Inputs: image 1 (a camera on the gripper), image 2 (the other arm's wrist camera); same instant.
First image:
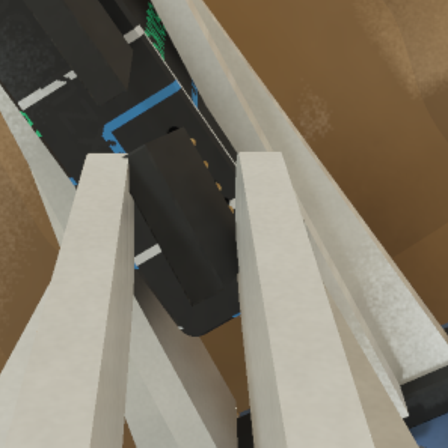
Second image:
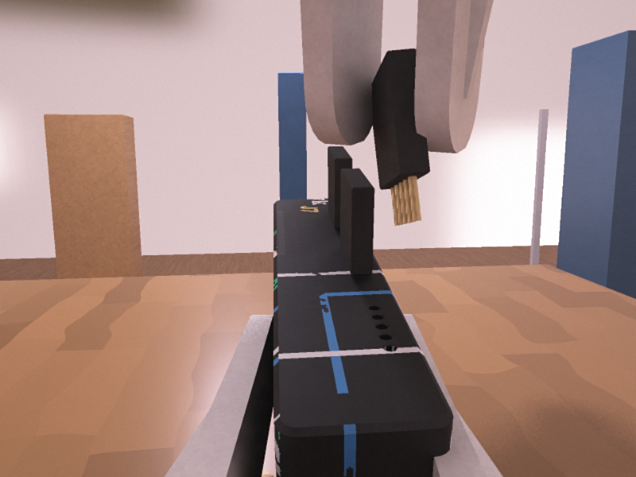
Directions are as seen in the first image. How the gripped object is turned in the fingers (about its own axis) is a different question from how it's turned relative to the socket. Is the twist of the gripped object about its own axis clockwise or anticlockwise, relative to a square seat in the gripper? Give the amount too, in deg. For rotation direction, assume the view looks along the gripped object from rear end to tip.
29.8° anticlockwise
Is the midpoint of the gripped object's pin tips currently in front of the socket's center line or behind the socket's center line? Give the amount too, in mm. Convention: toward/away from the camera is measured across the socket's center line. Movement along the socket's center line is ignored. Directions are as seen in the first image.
4.6 mm in front
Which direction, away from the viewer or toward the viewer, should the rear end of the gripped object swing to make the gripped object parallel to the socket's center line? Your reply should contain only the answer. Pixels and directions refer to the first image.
away
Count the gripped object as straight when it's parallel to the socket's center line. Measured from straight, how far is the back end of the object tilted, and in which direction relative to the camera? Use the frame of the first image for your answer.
16.0°, toward the camera
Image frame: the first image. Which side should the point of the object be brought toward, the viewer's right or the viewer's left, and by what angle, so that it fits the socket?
The viewer's left, 13.6°
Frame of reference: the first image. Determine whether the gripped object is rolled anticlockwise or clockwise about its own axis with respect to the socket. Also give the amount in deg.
0.6° clockwise
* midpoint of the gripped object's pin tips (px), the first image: (216, 188)
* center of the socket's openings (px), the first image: (198, 168)
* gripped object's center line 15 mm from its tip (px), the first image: (189, 208)
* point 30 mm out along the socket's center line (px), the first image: (203, 265)
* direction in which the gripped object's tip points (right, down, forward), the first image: [0.28, 0.01, 0.96]
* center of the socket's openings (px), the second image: (381, 326)
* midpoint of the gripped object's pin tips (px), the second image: (407, 223)
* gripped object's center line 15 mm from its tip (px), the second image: (396, 132)
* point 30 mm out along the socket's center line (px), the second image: (387, 147)
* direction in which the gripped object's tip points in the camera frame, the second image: [0.11, 0.99, -0.02]
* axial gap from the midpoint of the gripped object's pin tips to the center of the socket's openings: 17.1 mm
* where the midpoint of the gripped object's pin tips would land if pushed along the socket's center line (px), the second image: (402, 317)
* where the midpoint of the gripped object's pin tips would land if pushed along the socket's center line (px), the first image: (212, 140)
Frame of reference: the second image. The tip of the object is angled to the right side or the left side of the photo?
It is angled to the right side.
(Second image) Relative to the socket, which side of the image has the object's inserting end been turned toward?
Right
